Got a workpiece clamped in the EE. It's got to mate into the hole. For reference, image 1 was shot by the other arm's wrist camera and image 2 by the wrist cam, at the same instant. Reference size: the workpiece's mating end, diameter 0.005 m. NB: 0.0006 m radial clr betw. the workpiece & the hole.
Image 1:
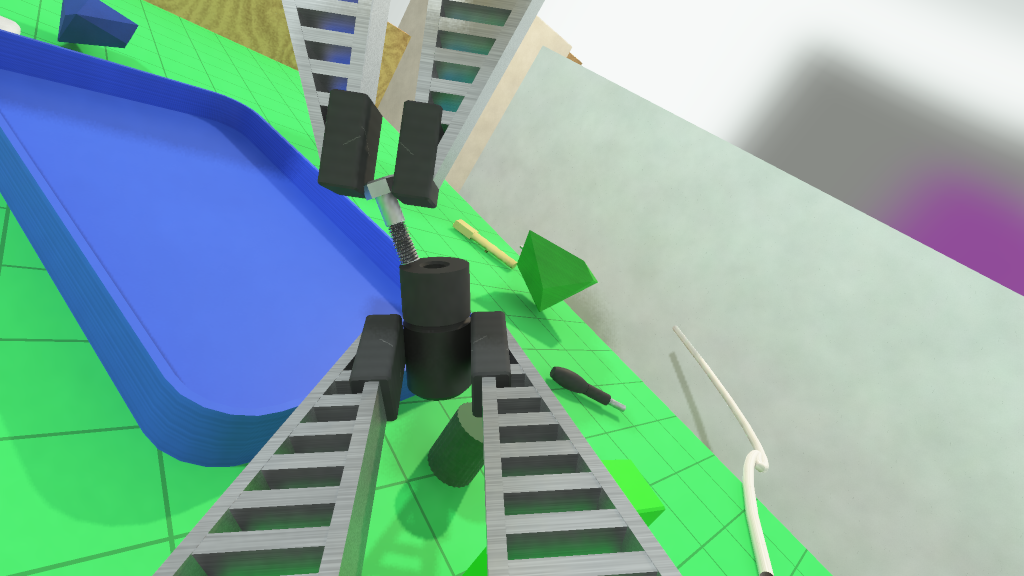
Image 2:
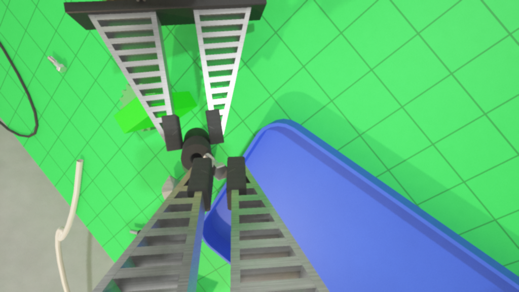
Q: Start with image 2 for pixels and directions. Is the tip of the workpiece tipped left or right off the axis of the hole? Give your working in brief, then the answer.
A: Tip at [207, 157]
20 mm back along its center line: [221, 172]
If it were straight, that would be at [208, 173]
The difference has a component of 12.6 px right
At about 2.06 px/mm, that's 12.6 / 2.06 = 6.1 mm
Its rear end leans asin(6.1 / 20) = 18° that way, so its tip points left
=> Left
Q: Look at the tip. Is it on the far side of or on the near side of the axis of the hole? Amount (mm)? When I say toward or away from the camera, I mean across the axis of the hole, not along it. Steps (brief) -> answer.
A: Image 2: tip at [207, 157], hole at [196, 158]
Image 1: tip at [410, 261], hole at [434, 264]
Let g be the gap along the axis, d the offset away from image 2's camera, and s the offset to the right in image 2
s ≈ 5.8 mm
In image 2 it looks -0.7 mm out along the axis: 0.4 g + 0.91 d - 0.05 s = -0.7
In image 1 it looks 0.9 mm out along the axis: 0.97 g + 0.24 d + 0.05 s = 0.9
Solving: g = 0.8 mm, d = -0.8 mm
=> 0.8 mm to the near side
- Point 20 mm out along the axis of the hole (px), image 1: [430, 182]
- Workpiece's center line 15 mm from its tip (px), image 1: [388, 203]
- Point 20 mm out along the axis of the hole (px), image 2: [196, 175]
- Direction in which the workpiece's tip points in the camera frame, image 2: [-0.52, -0.32, 0.79]
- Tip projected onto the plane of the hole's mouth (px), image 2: [207, 156]
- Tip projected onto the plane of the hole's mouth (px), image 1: [410, 265]
